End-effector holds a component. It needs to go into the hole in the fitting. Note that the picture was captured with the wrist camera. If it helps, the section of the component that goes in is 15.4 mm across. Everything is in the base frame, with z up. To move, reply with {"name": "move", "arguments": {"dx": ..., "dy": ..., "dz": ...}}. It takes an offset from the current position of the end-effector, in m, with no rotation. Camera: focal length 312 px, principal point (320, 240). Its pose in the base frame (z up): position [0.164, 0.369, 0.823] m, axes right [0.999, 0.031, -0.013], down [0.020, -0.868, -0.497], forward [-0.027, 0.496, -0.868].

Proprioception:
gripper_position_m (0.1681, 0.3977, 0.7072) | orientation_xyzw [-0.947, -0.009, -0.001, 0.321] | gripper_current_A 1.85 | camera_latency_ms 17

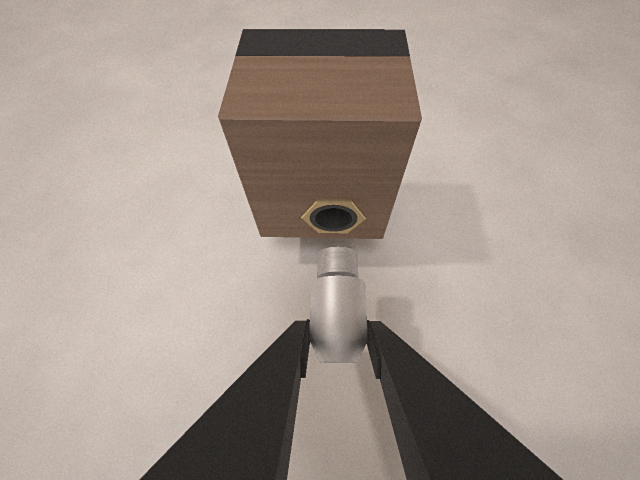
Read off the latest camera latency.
17 ms

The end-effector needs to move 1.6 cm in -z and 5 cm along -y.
{"name": "move", "arguments": {"dx": 0.0000, "dy": -0.0500, "dz": -0.0160}}
